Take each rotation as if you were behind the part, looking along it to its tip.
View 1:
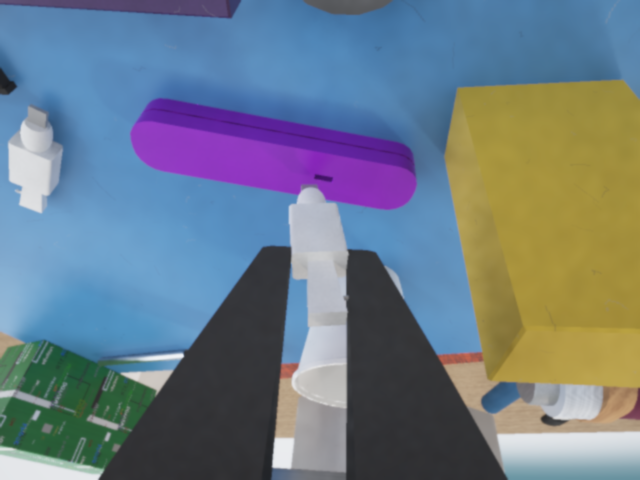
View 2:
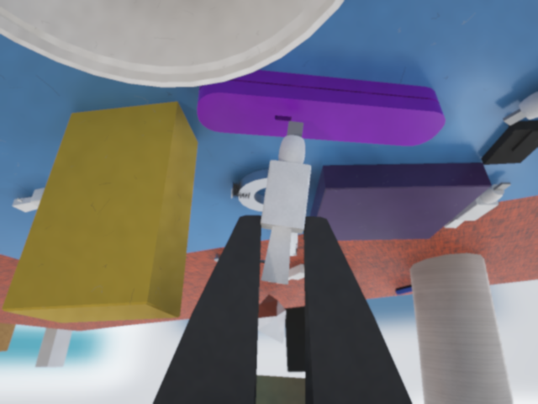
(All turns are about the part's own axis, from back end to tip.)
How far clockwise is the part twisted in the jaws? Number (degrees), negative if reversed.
-0.3
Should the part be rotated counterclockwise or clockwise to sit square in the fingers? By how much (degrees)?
clockwise, 0.3 degrees
